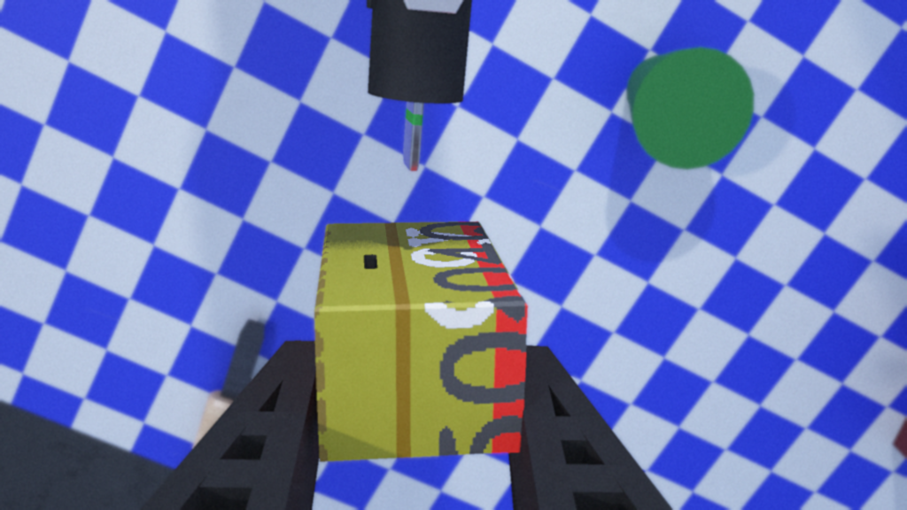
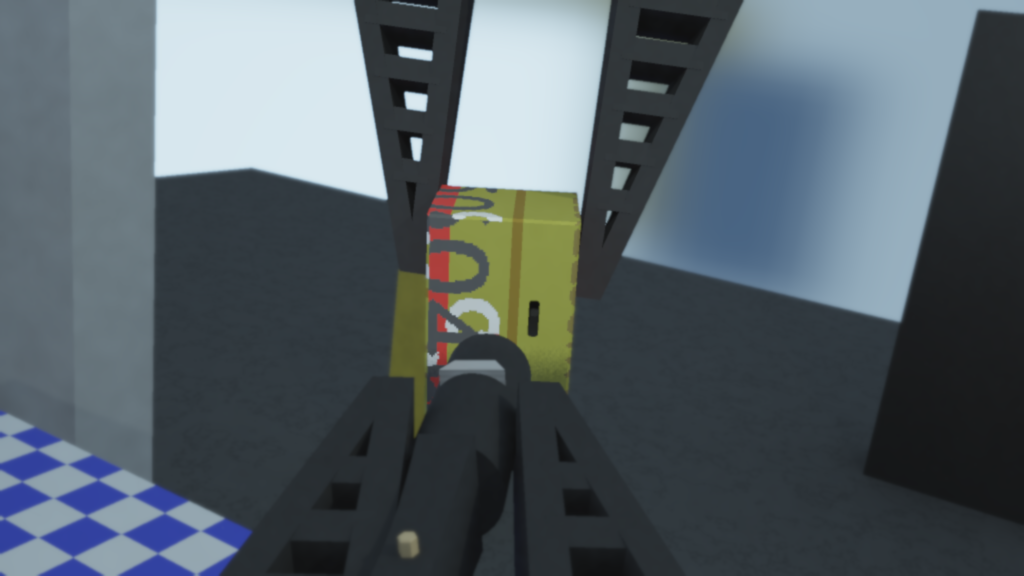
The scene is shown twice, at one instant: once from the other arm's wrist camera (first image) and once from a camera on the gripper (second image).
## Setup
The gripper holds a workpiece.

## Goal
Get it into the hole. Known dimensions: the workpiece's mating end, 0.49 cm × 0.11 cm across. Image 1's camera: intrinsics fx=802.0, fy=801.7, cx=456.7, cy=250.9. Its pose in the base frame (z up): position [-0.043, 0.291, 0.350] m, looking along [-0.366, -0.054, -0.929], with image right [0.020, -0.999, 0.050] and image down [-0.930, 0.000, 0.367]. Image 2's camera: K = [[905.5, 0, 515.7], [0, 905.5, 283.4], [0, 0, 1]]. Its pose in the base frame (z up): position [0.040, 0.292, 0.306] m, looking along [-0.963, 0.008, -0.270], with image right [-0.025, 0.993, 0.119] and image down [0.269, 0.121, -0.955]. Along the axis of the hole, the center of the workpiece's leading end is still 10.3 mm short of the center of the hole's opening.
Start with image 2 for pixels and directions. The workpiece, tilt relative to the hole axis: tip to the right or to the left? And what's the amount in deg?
right, 4.1°
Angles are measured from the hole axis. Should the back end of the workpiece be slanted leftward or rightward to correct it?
It should be slanted rightward.
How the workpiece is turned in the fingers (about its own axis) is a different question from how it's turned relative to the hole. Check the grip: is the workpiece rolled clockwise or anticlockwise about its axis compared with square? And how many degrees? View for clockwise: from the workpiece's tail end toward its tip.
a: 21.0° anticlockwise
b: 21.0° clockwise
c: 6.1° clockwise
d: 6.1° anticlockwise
d
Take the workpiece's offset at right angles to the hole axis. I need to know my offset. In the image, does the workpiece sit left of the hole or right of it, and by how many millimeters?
Left of it, 4.3 mm
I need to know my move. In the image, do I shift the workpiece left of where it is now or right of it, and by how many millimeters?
Right of it, 4.3 mm
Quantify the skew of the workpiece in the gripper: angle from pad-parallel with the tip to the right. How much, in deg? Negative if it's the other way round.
8.1
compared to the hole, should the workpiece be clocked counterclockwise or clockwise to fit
clockwise
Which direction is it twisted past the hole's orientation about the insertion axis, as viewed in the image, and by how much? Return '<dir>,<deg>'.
counterclockwise,5.9
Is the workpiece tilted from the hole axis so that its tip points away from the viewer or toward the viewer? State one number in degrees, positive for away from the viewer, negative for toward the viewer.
0.7
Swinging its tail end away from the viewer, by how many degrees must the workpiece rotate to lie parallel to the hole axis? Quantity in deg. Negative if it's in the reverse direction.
0.7
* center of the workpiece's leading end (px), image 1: x=410, y=167
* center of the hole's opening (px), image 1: x=370, y=261
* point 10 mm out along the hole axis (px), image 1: x=369, y=170
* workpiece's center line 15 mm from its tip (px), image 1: x=421, y=19
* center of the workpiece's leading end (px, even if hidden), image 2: x=497, y=349
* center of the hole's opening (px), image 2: x=533, y=318
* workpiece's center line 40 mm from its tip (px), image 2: x=436, y=540
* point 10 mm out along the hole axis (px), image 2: x=532, y=349
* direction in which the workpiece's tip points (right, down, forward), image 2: [0.11, -0.33, 0.94]
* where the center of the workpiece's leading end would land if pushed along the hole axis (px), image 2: x=501, y=318
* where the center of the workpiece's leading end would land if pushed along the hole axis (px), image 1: x=410, y=260
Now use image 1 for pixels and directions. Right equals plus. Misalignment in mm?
4.3 mm
